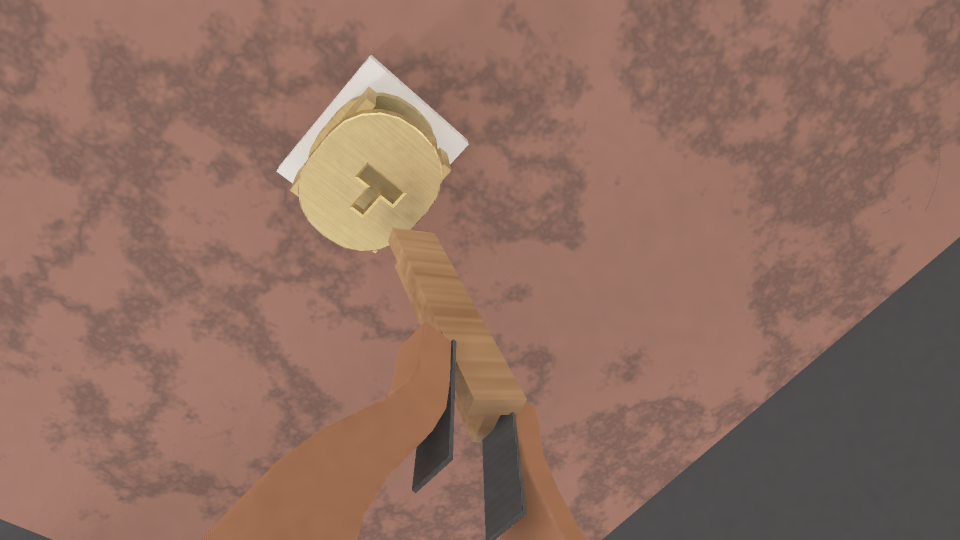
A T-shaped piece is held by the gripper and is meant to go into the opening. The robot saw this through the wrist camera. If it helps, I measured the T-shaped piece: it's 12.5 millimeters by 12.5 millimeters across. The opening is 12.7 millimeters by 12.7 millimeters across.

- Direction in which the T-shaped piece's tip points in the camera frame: [-0.35, -0.58, 0.74]
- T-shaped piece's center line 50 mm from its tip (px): (467, 373)
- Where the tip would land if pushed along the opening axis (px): (406, 233)
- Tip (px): (407, 249)

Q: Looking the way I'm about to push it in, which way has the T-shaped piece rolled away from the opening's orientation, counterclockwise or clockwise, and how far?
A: Counterclockwise, 24°.

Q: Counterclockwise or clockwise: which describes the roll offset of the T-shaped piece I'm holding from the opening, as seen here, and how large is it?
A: Counterclockwise, 24°.

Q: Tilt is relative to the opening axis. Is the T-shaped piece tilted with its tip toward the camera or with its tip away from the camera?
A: It's tilted 10° with its tip toward the camera.

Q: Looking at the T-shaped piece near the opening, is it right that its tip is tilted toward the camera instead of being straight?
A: Yes
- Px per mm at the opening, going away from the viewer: 3.3

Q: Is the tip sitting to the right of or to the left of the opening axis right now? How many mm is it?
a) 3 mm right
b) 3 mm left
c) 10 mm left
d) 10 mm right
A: d

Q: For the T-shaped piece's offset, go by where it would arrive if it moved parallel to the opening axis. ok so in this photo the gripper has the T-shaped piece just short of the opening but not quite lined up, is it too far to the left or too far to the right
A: too far to the right
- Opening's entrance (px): (371, 195)
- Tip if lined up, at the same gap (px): (370, 209)

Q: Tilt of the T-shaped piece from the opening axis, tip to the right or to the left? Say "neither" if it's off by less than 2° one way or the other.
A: Left

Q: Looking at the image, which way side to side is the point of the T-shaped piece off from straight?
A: Left

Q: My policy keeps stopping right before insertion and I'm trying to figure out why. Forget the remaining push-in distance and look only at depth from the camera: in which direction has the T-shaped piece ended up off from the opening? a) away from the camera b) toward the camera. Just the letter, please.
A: a

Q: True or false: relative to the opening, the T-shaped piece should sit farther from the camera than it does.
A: False
